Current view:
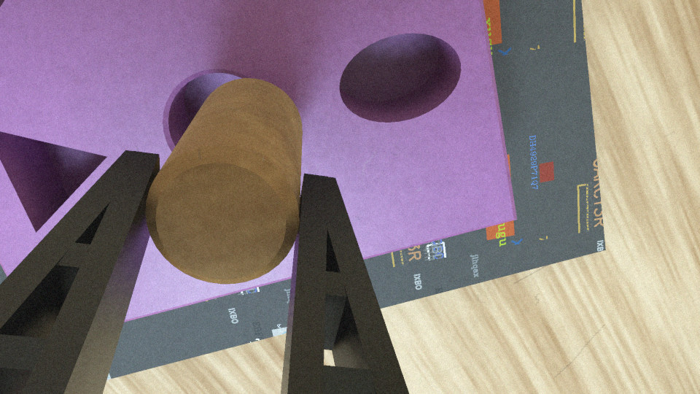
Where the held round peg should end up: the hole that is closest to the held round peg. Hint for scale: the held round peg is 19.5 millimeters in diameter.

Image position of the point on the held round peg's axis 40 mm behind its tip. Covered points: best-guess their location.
(224, 213)

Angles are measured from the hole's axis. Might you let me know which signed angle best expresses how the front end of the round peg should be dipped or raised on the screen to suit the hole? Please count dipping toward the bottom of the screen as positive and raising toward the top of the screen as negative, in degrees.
+2°

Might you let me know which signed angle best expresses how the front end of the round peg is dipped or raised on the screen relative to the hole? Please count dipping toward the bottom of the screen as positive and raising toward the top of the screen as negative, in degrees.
-2°

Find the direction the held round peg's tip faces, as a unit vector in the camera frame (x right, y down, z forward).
[-0.06, -0.39, 0.92]

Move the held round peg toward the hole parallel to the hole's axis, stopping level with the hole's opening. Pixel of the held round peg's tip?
(253, 118)

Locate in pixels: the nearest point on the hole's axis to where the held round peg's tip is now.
(216, 136)

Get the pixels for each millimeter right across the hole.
5.0

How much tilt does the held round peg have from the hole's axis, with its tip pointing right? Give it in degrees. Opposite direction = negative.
1

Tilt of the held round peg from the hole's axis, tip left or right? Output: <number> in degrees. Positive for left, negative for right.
-1

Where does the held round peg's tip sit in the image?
(251, 127)

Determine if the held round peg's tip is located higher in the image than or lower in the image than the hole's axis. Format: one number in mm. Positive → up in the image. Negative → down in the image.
1.6

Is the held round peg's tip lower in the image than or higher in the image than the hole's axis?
higher
